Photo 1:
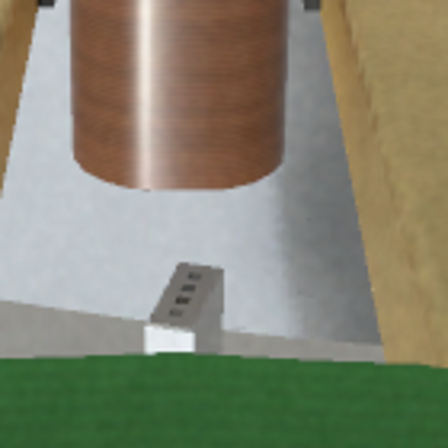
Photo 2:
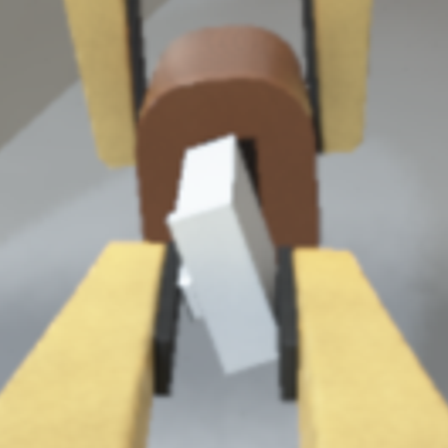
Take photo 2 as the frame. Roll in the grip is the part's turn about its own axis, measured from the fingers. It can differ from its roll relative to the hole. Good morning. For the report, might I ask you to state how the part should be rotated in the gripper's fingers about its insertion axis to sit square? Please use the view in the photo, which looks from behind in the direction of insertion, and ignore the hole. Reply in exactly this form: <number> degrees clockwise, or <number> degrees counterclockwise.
21.2 degrees clockwise
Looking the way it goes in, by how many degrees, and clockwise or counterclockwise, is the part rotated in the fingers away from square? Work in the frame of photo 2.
It's rotated 21.2° counterclockwise away from square.
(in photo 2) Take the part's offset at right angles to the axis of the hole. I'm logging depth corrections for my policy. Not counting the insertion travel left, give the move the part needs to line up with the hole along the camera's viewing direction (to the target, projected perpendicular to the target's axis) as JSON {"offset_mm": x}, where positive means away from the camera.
{"offset_mm": 4.7}
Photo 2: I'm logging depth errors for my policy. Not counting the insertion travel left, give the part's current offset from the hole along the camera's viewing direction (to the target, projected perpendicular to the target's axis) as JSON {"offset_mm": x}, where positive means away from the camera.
{"offset_mm": -4.7}
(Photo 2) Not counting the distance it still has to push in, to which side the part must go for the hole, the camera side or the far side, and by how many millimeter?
To the far side, 4.7 mm.
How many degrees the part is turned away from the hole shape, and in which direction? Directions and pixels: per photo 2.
15.0° counterclockwise
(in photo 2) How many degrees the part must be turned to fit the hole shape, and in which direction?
15.0° clockwise
